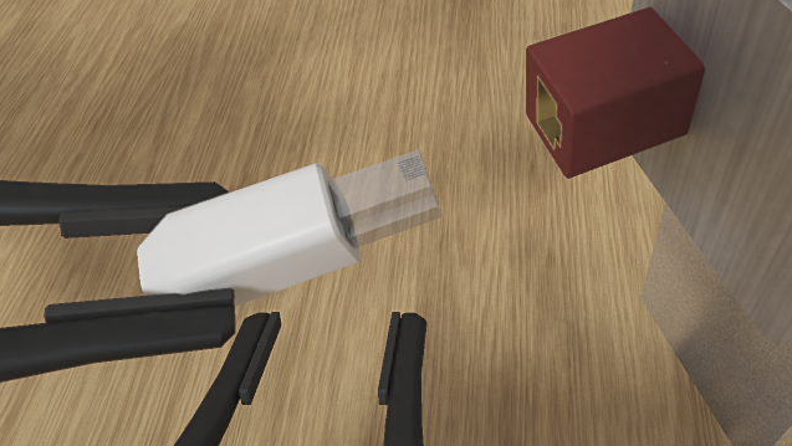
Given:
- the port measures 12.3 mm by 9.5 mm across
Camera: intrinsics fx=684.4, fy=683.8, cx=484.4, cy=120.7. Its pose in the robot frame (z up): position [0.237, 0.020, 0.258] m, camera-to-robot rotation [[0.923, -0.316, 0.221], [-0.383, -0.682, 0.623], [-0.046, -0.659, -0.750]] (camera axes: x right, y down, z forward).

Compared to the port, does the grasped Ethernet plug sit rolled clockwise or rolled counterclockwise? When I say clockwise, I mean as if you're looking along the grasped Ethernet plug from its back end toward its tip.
clockwise
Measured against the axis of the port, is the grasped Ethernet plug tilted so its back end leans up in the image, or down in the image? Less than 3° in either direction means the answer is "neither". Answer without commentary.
neither
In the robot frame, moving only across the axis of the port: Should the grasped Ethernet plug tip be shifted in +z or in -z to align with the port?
-z
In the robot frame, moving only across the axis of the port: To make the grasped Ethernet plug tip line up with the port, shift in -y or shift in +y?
+y
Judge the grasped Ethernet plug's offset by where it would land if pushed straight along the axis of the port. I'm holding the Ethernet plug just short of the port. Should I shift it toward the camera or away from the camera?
I should shift it away from the camera.
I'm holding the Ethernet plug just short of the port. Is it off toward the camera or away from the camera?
It's off toward the camera.
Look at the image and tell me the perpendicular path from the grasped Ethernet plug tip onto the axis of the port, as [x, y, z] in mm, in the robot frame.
[0.0, 9.7, -5.4]
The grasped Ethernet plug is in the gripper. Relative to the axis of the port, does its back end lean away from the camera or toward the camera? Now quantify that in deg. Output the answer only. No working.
away, 8°
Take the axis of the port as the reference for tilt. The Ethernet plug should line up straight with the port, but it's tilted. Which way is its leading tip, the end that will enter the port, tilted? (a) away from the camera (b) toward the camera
b
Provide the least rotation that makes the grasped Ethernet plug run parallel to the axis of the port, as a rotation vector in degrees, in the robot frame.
[0, 6, 5]
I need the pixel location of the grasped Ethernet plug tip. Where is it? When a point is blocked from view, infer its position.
[430, 181]
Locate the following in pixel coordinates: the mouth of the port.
[546, 113]
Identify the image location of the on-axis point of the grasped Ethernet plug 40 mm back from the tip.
[188, 266]
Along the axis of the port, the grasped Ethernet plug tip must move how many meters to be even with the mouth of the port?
0.026 m
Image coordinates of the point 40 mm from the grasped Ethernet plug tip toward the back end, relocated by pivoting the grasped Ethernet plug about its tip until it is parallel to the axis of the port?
[178, 271]
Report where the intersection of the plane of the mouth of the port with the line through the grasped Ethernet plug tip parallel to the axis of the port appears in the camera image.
[572, 130]
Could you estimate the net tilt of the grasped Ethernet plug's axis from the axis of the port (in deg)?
8°
